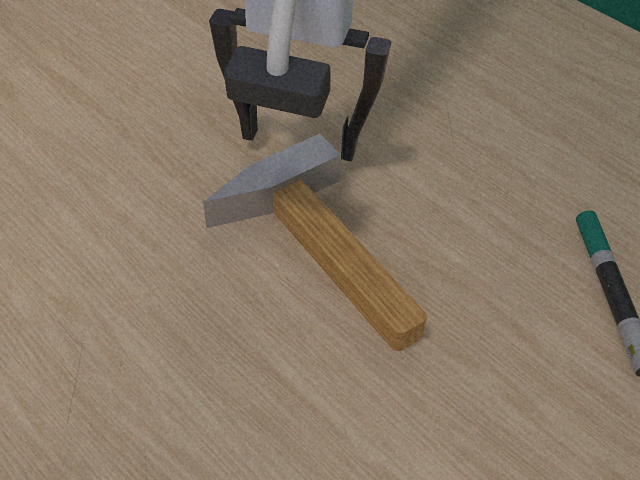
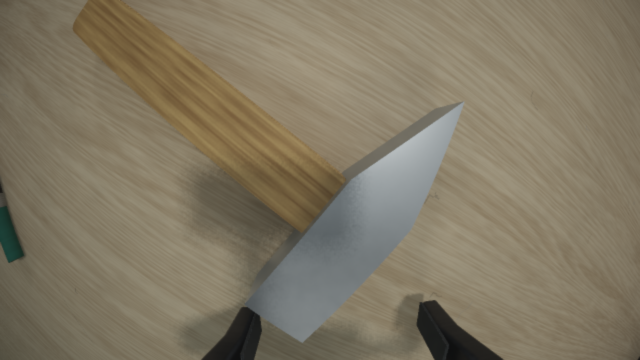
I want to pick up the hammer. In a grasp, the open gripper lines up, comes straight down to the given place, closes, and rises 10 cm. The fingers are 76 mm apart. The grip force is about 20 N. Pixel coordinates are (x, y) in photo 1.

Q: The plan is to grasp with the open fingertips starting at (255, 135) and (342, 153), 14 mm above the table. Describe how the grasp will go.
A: It slips out as the fingers close.
